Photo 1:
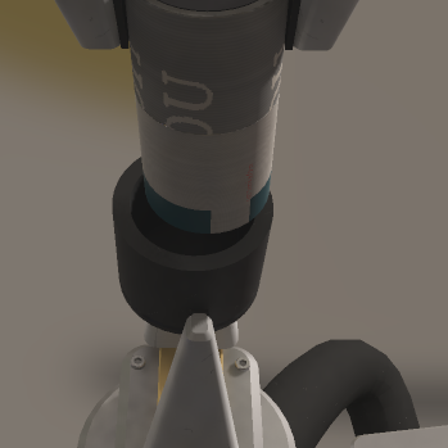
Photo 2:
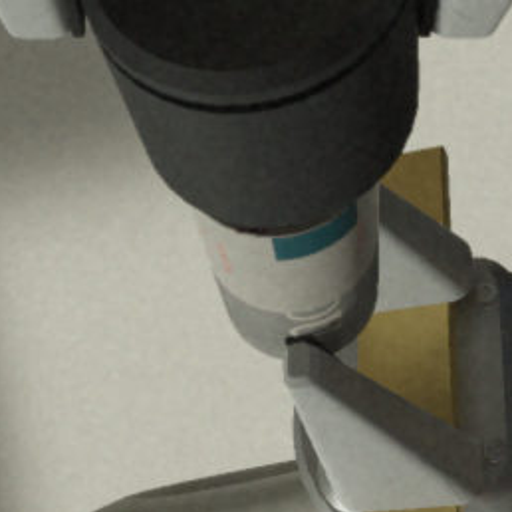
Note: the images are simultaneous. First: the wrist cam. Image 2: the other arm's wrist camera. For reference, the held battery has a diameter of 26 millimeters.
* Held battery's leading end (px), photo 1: [207, 186]
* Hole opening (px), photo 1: [193, 203]
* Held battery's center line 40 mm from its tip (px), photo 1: [207, 19]
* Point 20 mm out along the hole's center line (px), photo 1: [196, 137]
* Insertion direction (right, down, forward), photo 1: [-0.07, 0.50, 0.86]
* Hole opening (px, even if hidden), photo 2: [276, 98]
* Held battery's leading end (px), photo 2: [275, 140]
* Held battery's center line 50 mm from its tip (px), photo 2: [300, 288]
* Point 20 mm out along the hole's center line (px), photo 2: [295, 181]
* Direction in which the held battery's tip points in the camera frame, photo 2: [-0.10, -0.21, -0.97]
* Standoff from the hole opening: 4.9 mm
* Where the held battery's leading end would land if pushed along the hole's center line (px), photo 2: [270, 119]
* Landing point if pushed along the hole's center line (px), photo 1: [206, 200]

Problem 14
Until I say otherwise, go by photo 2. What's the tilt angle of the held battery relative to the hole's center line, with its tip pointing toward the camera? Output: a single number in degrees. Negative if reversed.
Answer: 3

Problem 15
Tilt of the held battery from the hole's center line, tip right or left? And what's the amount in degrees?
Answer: Right, 2°

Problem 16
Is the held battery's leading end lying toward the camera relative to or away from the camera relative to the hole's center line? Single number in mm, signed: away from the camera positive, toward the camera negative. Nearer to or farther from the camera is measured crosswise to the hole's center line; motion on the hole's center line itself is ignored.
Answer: -2.5

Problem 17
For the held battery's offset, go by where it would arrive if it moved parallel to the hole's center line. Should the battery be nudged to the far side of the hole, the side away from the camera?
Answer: Yes
